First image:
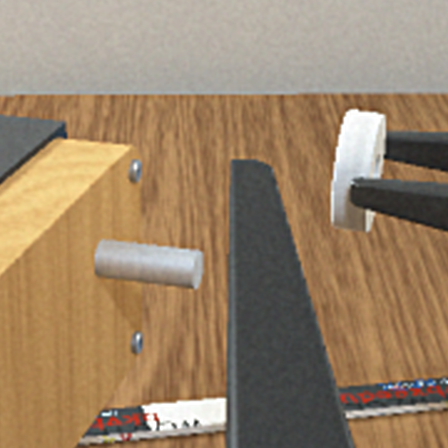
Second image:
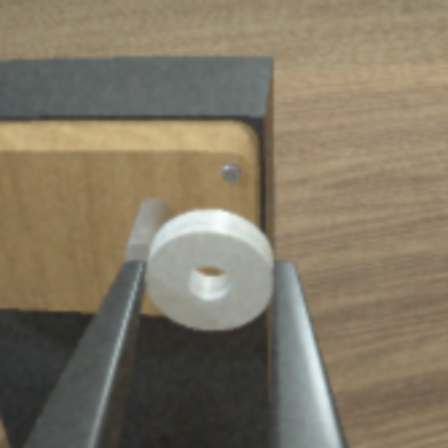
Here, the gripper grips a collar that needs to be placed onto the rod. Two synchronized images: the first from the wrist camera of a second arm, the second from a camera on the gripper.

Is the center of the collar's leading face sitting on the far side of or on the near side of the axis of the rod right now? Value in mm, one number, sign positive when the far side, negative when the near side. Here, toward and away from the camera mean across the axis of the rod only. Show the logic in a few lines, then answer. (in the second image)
The second image: leading end at [211, 260], rod at [140, 256]
The first image: leading end at [341, 169], rod at [197, 270]
Let g be the gap along the axis, d the offset away from the second image's camera, and s the offset to the right in the second image
s ≈ 14.7 mm
In the second image it looks -3.6 mm out along the axis: 0.6 g + 0.8 d - 0.05 s = -3.6
In the first image it looks 26.1 mm out along the axis: 0.97 g + 0.04 d + 0.26 s = 26.1
Solving: g = 23.9 mm, d = -21.5 mm
So: -21.5

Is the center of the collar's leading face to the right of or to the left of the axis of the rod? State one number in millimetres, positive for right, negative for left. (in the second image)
+14.7

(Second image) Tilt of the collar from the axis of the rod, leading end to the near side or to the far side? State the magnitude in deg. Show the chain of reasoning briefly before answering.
If it were straight, the collar would be seen about 36° from end-on
It's seen about 38° from end-on
Its rear end leans 38 - 36 = 2° to the far side, so its leading end points to the near side
So: 2 deg to the near side

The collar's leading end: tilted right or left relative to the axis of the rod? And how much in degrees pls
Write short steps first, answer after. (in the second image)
Leading end at [211, 260]
10 mm back along its center line: [207, 294]
If it were straight, that would be at [205, 291]
The difference has a component of 2.9 px right
At about 5.47 px/mm, that's 2.9 / 5.47 = 0.5 mm
Its rear end leans asin(0.5 / 10) = 3° that way, so its leading end points left
So: 3 deg left
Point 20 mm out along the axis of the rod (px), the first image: [297, 282]
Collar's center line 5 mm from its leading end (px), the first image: [366, 172]
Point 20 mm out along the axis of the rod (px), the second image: [122, 310]
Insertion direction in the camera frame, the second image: [0.04, -0.55, 0.83]
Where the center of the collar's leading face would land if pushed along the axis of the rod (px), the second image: [224, 196]
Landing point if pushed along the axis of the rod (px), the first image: [226, 157]

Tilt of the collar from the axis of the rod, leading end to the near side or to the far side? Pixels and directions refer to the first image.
Near side

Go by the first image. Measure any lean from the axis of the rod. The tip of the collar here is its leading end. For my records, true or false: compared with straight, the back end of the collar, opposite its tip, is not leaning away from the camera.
False

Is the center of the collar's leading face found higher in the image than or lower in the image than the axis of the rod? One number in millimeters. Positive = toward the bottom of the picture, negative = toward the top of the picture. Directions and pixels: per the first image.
-23.0

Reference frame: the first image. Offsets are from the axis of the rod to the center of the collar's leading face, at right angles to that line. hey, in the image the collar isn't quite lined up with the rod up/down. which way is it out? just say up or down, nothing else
up
